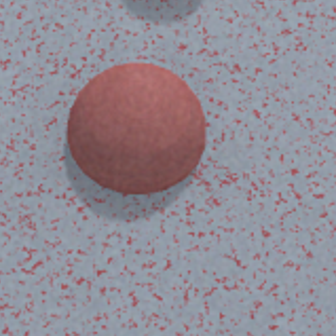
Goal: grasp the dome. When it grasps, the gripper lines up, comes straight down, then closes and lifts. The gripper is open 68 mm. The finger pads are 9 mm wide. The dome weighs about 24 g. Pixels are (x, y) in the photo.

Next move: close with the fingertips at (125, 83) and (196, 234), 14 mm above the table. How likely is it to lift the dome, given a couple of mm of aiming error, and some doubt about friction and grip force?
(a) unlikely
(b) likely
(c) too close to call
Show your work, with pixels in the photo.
Way in: a finger hits the dome at (122, 72).
Answer: a
